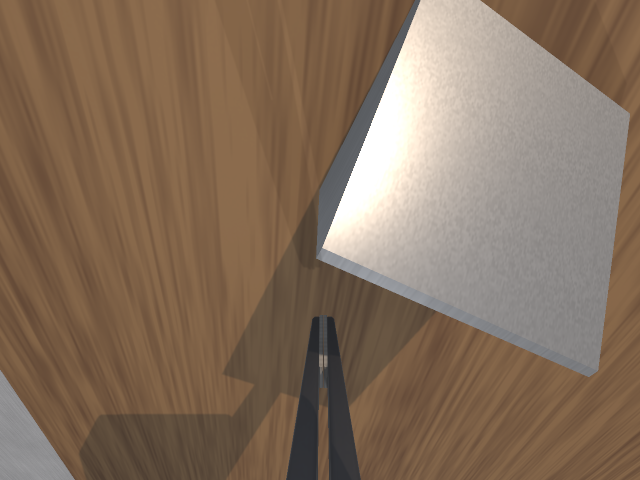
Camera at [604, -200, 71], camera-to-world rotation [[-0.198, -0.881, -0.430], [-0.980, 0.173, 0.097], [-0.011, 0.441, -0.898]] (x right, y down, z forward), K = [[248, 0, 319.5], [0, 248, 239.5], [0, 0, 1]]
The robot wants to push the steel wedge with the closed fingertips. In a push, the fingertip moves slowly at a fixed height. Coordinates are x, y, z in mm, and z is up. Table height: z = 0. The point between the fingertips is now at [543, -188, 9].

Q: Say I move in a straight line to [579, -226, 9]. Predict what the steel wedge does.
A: It slides along with almost no turn.

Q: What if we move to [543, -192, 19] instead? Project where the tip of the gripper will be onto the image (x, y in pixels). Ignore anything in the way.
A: [338, 348]

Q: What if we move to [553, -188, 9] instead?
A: [317, 303]

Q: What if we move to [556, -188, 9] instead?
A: [315, 295]
